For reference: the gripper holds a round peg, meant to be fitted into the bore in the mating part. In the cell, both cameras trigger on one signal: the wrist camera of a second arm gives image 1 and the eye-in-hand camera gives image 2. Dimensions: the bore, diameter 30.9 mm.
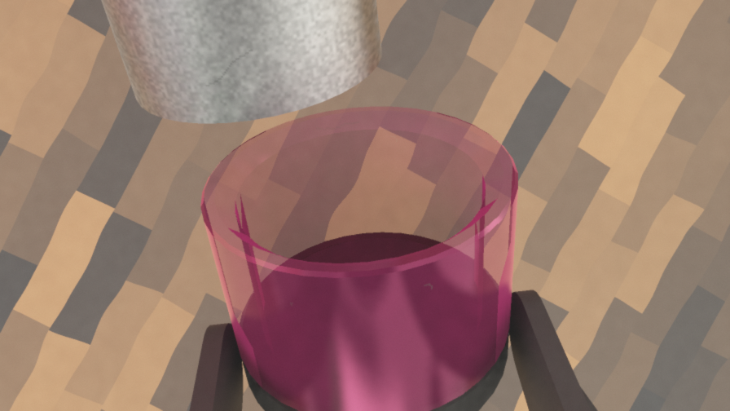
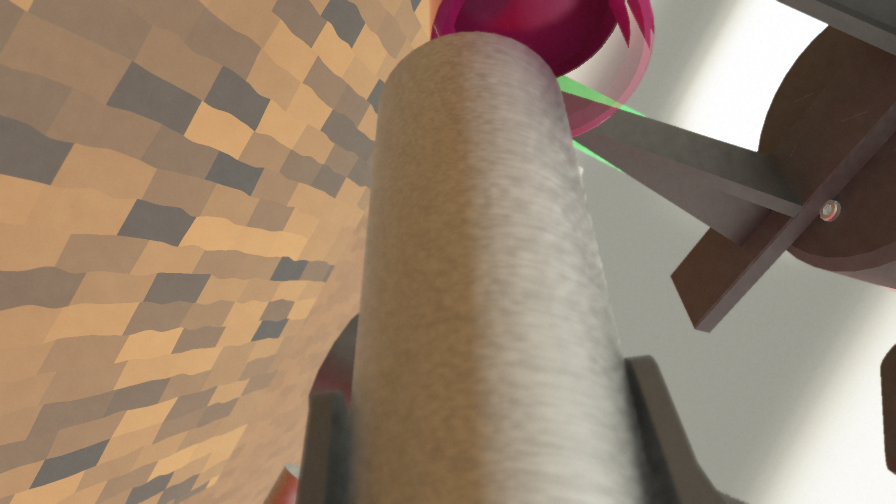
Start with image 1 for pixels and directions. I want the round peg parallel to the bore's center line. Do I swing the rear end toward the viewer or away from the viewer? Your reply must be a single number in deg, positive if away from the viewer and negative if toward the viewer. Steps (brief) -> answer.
If it were straight, the round peg would be seen about 70° from end-on
It's seen about 70° from end-on
Its rear end leans 70 - 70 = 0°
Final answer: 0
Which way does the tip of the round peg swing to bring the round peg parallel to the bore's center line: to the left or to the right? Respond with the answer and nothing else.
Left
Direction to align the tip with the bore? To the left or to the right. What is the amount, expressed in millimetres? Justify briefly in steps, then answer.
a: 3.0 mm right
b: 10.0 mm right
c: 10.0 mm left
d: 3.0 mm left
Tip at [259, 65], bore at [357, 172]
Gap along the axis ≈ 11.4 mm
Pushed straight in, it lands at [274, 146]
Its miss has a component of 78.4 px to the left
Scale that way ≈ 7.81 px/mm
Offset = 78.4 / 7.81 = 10.0 mm
Final answer: b
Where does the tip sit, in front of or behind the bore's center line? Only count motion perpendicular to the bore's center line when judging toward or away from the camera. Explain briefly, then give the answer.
Image 1: tip at [259, 65], bore at [357, 172]
Image 2: tip at [470, 117], bore at [541, 50]
Let g be the gap along the axis, d the offset away from image 1's camera, and s the offset to the right in image 1
s ≈ -10.0 mm
In image 1 it looks 14.4 mm out along the axis: 0.86 g + 0.51 d + 0.04 s = 14.4
In image 2 it looks 7.2 mm out along the axis: 0.46 g - 0.53 d - 0.71 s = 7.2
Solving: g = 11.4 mm, d = 9.7 mm
Final answer: Behind
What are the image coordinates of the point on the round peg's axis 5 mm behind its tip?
[250, 26]
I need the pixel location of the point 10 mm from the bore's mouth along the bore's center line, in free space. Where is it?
[350, 97]
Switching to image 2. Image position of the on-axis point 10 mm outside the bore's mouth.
[548, 78]
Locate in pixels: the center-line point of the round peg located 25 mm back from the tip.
[477, 215]
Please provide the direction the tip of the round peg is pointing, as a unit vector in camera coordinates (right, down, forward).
[-0.02, -0.68, 0.73]
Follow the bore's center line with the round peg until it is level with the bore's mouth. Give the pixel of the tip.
[467, 83]
